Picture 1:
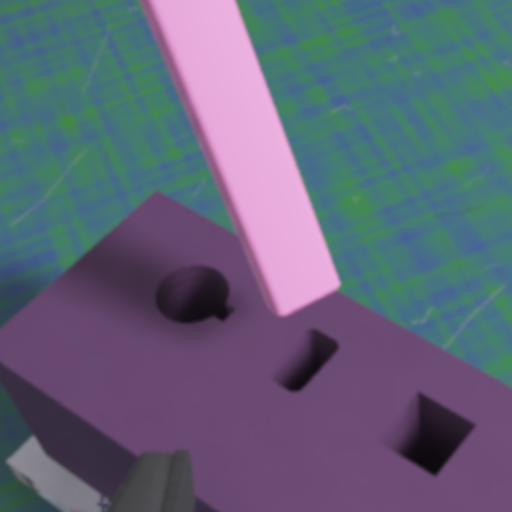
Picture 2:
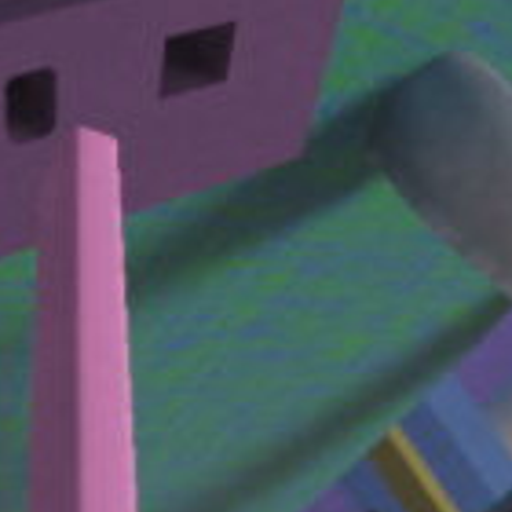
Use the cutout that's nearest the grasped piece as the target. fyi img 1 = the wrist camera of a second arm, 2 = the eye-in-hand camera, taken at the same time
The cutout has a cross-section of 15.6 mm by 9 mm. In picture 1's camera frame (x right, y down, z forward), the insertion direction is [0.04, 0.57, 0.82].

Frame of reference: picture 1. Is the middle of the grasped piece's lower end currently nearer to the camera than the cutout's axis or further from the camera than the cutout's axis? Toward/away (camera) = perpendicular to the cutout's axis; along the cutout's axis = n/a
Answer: further

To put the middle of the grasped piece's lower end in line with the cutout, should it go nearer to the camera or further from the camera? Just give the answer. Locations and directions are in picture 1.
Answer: nearer

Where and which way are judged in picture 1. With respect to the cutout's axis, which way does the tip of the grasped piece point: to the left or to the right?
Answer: right

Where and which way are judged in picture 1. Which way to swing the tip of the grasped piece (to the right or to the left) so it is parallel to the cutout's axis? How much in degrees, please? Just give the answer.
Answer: left, 9.9 degrees

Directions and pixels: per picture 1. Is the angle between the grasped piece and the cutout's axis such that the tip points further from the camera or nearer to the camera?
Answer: nearer

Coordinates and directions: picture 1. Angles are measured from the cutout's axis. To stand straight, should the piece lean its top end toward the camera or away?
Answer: toward

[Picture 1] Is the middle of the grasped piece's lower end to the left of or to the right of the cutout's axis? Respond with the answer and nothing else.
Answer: right

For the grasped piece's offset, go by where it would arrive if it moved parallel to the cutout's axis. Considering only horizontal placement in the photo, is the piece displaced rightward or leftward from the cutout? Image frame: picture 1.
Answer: It's displaced rightward.

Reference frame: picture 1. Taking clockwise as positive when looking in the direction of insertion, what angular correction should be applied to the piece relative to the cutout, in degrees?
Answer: -22.6°

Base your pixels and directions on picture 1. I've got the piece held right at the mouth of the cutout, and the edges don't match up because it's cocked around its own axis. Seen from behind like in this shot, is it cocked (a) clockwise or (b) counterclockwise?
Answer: a
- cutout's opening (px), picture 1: [303, 359]
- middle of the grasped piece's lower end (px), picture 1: [304, 298]
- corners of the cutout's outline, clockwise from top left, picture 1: [310, 325], [343, 344], [296, 395], [263, 375]
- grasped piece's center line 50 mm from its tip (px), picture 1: [208, 55]
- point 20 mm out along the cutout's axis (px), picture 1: [291, 300]
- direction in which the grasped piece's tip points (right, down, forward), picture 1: [0.29, 0.80, 0.52]
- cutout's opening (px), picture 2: [30, 107]
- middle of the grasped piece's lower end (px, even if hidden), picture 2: [77, 163]
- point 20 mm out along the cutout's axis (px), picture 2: [82, 190]
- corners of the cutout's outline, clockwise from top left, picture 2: [4, 78], [56, 64], [55, 133], [6, 148]
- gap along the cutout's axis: 17 mm
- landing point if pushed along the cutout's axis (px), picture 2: [32, 92]
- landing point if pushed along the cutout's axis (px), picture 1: [314, 349]
